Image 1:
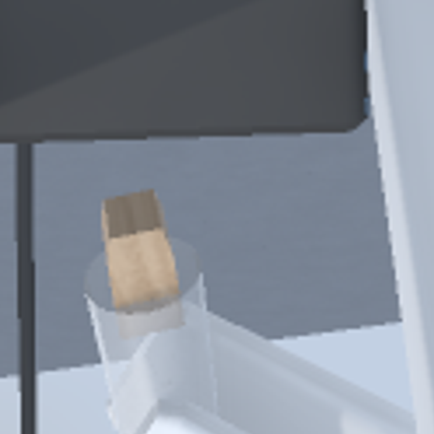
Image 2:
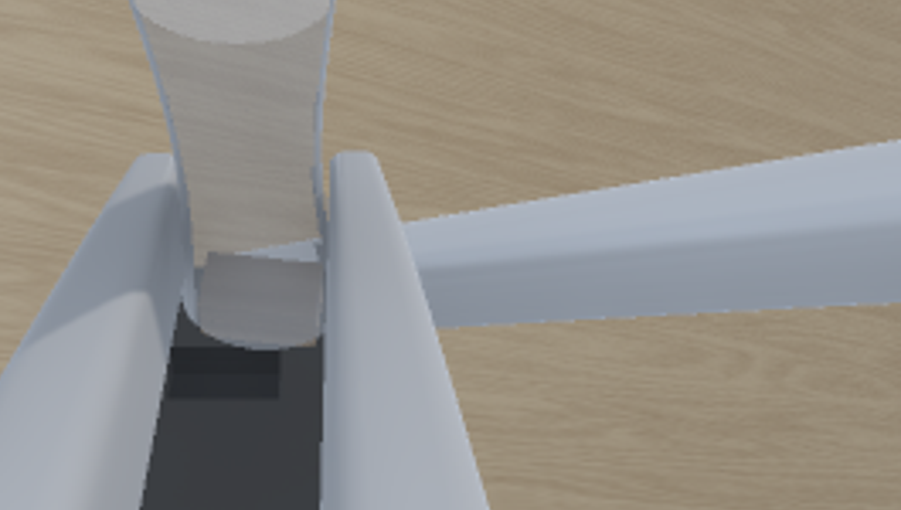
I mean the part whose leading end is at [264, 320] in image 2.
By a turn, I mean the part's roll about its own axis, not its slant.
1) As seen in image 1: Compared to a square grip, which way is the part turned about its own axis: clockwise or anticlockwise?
anticlockwise
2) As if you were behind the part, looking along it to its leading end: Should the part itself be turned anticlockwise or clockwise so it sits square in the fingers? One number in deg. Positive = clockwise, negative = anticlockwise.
-7
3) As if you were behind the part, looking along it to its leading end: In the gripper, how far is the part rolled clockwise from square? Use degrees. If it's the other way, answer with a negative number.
7
